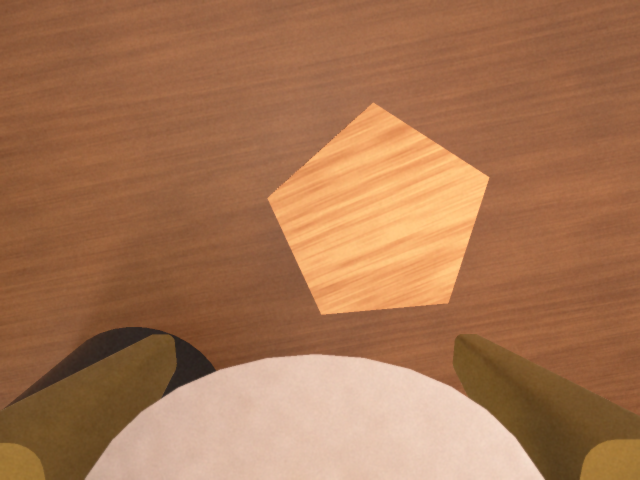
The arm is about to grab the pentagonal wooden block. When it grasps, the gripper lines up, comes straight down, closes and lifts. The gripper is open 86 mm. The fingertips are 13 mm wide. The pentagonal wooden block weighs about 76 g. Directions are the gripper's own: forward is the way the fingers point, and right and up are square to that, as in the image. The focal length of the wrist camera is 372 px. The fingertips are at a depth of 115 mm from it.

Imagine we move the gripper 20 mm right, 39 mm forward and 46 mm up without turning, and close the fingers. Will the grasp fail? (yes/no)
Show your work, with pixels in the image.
Open fingertips: (254, 188) and (478, 189)
Their height above the table: 12 mm
Way in: clear.
The fingers overlap it by 31 mm from their tips.
Width at the pads: 66 mm
Once gripped, the pads press on it head-on.
Weight: about 76 g
Center of mass: (370, 212), 8 mm horizontally from the middle of where it's gripped
The pads can hold that.
Answer: no

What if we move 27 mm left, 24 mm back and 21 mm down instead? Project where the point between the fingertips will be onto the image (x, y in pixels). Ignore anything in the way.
(209, 475)

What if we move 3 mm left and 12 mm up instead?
(303, 317)

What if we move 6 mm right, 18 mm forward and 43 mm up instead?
(333, 206)

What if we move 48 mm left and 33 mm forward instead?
(194, 308)
